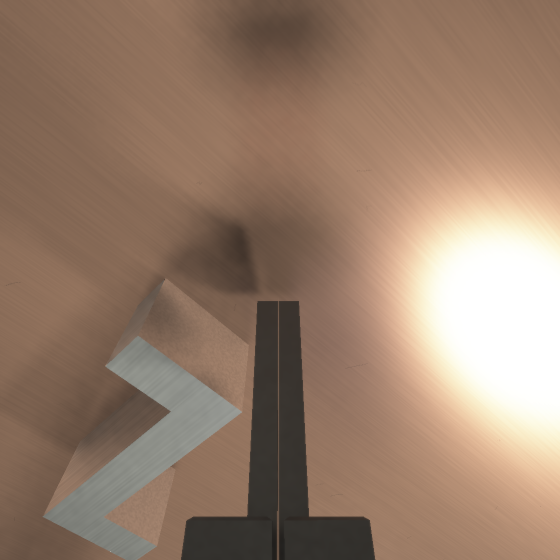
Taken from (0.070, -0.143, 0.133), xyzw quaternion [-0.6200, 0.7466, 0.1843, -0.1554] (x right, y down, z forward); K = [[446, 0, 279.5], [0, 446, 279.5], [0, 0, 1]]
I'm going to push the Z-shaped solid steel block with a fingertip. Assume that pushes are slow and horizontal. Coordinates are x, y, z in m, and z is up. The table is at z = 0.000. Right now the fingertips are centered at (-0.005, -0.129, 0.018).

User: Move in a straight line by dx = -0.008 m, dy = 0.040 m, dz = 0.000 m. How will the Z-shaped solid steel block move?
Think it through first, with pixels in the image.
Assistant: The push goes from (278, 323) to (159, 362).
In the image, it goes mostly left.
The center of mass is at (147, 429).
The push's line passes above the center of mass.
Pushing left, above the center of mass, turns it counterclockwise.
Answer: It slides, and turns counterclockwise by about 10° (seen from above).

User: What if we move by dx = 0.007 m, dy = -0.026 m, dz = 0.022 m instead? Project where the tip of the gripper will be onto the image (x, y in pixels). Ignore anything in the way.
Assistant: (373, 333)
